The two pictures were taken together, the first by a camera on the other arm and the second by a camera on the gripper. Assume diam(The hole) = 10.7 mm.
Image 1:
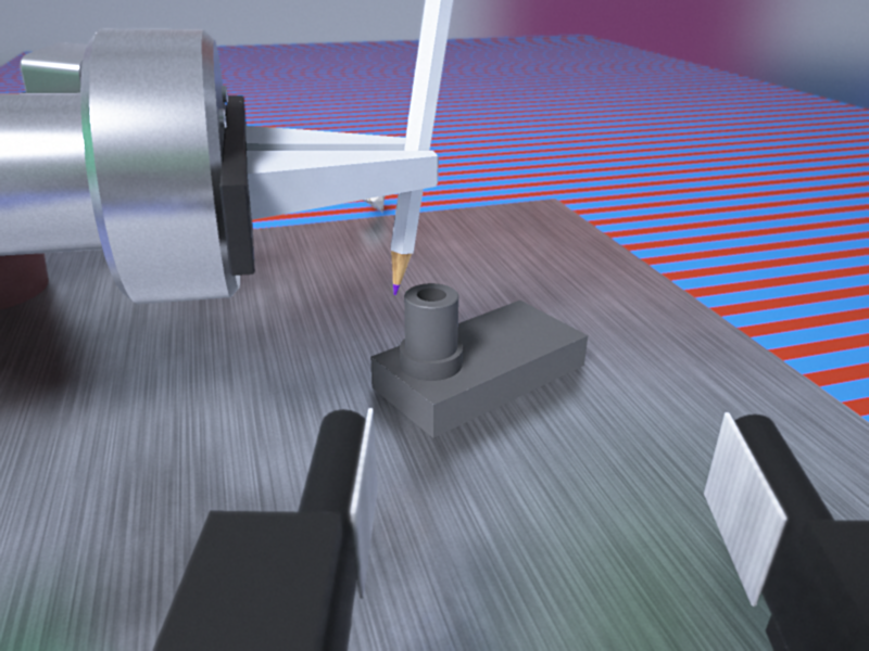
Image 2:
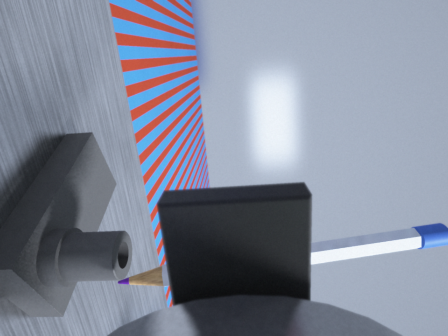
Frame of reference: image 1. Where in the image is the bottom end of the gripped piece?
[395, 294]
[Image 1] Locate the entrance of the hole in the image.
[431, 294]
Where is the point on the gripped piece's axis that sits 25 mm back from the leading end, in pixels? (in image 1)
[405, 226]
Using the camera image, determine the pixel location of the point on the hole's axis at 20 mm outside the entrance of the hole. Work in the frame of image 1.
[431, 243]
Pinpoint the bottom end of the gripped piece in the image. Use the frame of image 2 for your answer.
[118, 282]
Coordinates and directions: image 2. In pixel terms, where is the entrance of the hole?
[123, 255]
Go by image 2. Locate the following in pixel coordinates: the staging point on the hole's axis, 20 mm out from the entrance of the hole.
[171, 253]
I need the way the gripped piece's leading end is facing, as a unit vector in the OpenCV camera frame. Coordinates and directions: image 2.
[-0.99, 0.12, -0.07]
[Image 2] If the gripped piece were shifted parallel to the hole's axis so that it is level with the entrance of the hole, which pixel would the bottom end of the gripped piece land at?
[110, 282]
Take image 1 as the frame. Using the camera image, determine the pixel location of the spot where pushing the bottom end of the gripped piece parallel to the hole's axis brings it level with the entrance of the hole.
[395, 301]
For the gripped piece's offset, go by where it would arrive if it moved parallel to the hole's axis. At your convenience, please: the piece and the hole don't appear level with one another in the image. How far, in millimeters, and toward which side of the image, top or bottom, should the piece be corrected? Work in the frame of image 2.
Toward the top, 10.1 mm
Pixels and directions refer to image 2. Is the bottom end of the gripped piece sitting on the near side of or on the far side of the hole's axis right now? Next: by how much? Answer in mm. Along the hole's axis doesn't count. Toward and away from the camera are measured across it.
Near side, 9.6 mm
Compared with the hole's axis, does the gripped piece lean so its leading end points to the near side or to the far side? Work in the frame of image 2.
Near side
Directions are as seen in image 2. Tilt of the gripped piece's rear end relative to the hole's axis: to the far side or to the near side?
Far side
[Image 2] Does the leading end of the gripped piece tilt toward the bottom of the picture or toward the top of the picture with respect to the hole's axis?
Down
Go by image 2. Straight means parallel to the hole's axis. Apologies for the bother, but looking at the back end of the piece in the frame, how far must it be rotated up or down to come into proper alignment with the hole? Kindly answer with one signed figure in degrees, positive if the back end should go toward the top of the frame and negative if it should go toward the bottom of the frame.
-7°
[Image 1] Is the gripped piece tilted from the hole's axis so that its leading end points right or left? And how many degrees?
Left, 9°
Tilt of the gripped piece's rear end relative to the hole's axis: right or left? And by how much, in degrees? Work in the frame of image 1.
Right, 9°
